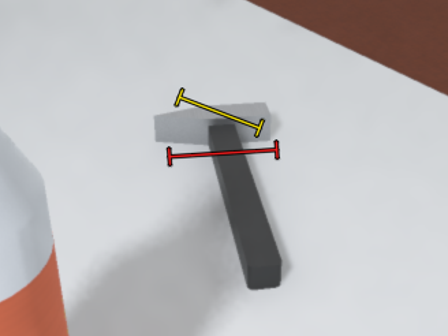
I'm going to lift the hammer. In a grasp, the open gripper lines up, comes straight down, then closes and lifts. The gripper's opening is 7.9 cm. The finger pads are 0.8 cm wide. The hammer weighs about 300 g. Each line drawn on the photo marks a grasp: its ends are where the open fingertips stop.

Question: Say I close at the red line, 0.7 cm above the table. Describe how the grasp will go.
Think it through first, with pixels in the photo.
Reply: Open fingertips: (169, 156) and (276, 149)
Way in: clear.
The fingers overlap it by 1.0 cm from their tips.
Width at the pads: 1.9 cm
Once gripped, the pads press on it head-on.
Weight: about 300 g
Center of mass: (224, 131), 2.6 cm horizontally from the middle of where it's gripped
The pads can hold that.
Answer: It's held firmly, and lifts cleanly.
